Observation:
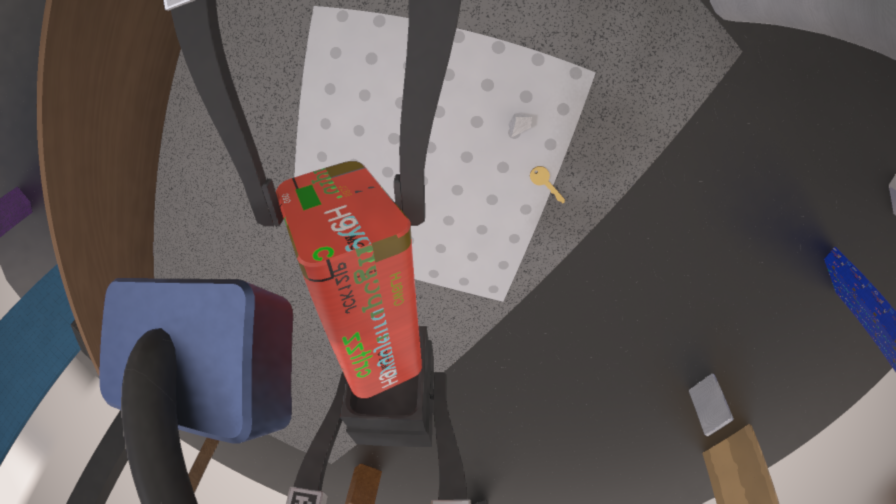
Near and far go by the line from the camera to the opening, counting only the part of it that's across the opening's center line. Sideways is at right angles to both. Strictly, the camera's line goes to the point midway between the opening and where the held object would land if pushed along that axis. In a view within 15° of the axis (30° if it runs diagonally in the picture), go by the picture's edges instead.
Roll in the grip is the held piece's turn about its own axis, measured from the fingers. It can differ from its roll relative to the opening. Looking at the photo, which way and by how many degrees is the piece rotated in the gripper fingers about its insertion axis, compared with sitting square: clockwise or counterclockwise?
counterclockwise, 30.6°

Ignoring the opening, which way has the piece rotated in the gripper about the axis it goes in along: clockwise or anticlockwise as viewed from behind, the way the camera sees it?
anticlockwise

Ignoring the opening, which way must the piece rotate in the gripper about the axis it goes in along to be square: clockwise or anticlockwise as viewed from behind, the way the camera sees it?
clockwise

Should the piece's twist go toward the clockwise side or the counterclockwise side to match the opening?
clockwise

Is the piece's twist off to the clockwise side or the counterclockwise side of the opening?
counterclockwise

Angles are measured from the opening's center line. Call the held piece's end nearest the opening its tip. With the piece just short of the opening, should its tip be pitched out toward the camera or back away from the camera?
Out toward the camera

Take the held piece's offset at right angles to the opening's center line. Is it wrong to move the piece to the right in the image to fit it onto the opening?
No

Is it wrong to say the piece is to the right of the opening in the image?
Yes

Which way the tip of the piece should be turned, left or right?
It should be turned to the right.

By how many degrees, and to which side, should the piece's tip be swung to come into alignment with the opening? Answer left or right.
2.5 degrees, right

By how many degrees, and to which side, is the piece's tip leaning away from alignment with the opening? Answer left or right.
2.5 degrees, left
